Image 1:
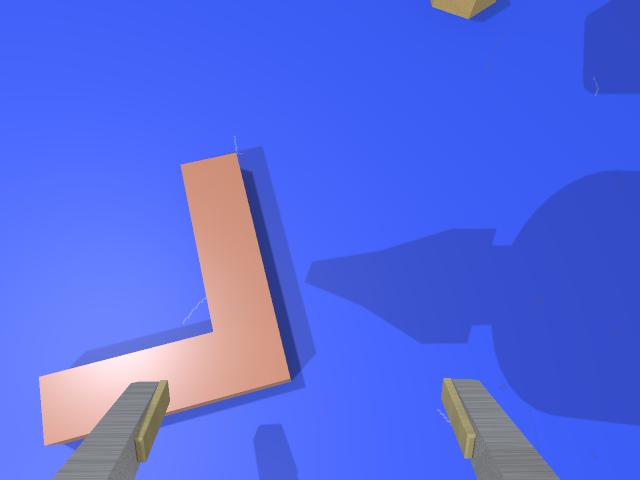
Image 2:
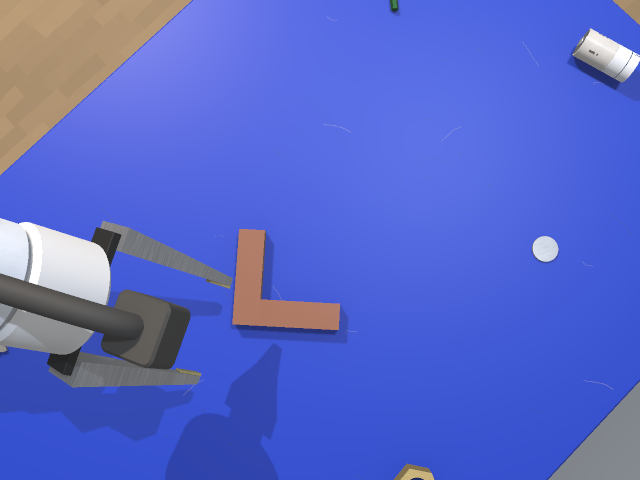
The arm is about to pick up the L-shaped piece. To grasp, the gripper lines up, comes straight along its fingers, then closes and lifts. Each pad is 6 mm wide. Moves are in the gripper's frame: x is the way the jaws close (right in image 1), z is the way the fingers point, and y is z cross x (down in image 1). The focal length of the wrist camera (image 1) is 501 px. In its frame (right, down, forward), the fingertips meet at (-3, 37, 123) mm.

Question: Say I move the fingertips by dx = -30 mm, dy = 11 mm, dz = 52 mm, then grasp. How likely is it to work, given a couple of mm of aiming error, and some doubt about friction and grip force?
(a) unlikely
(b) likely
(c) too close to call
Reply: c

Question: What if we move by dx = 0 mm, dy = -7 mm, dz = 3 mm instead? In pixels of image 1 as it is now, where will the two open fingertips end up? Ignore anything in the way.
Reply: (168, 358) and (440, 356)
